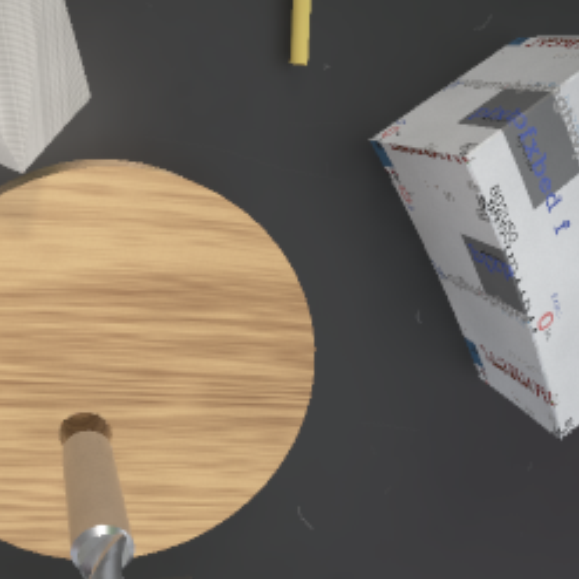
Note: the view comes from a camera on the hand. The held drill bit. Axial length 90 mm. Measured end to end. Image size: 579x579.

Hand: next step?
It's lined up and straight, so push it straight in.
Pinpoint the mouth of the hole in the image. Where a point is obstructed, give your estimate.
(84, 435)
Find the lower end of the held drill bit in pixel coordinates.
(86, 450)
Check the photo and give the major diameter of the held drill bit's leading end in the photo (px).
41 px
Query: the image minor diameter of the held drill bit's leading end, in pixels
35 px
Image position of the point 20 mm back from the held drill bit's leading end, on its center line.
(94, 496)
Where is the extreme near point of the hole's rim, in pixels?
(81, 413)
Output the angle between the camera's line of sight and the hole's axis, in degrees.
28.6°
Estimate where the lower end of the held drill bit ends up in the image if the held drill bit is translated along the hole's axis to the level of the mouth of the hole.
(84, 435)
